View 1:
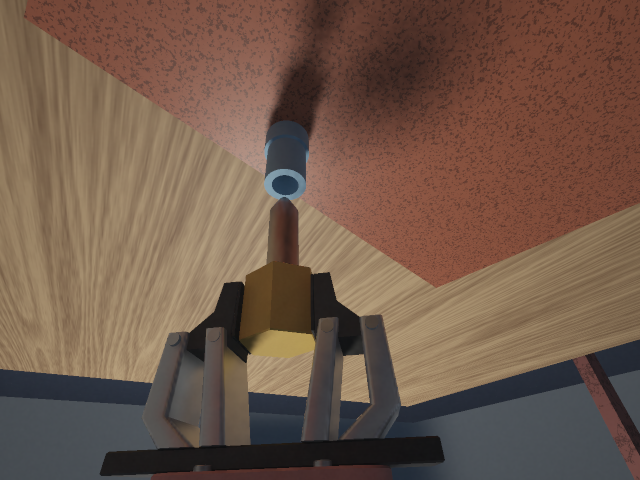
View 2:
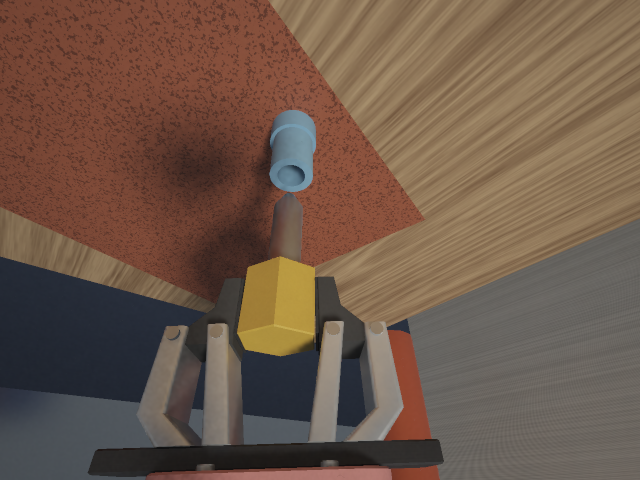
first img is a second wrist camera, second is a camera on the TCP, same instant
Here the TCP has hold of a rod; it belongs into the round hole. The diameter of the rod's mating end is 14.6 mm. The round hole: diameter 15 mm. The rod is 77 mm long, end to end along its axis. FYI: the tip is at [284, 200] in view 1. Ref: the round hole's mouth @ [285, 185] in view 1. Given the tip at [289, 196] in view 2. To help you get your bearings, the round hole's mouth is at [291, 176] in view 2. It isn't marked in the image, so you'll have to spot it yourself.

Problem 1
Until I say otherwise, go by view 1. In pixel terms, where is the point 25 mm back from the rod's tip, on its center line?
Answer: [283, 237]

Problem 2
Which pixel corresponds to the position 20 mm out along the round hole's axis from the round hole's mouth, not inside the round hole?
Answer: [284, 211]

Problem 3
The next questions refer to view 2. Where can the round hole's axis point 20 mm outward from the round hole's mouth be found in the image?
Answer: [289, 202]

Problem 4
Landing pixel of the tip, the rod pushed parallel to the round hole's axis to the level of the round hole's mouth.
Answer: [290, 178]

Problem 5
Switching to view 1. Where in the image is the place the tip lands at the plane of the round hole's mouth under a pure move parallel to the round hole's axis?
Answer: [285, 182]

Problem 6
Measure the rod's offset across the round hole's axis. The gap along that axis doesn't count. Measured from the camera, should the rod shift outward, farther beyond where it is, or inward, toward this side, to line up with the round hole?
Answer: Outward

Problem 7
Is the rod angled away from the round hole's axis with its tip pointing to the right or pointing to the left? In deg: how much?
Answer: 1° left

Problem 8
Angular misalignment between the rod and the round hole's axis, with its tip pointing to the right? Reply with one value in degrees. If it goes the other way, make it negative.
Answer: -1

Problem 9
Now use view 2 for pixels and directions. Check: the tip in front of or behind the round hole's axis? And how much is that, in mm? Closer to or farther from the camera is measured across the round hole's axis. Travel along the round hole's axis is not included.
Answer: 2.0 mm behind
